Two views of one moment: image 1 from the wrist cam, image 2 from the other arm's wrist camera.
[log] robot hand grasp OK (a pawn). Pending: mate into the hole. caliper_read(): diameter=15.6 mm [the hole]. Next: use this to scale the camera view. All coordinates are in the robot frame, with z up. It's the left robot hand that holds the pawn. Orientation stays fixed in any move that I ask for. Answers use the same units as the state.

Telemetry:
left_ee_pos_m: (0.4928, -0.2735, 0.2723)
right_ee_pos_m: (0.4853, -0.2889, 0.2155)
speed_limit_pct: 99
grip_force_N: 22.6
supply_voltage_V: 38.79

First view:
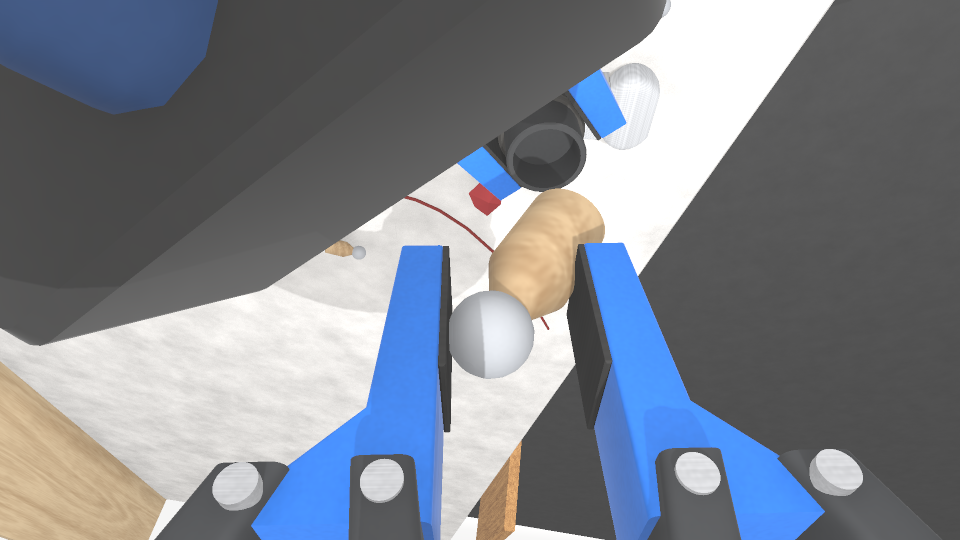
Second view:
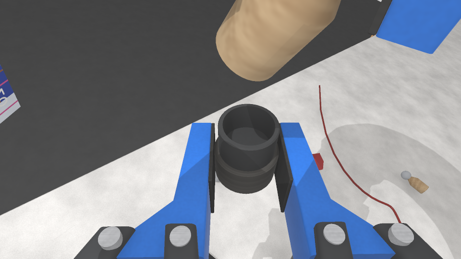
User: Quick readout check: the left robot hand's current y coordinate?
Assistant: -0.2735 m
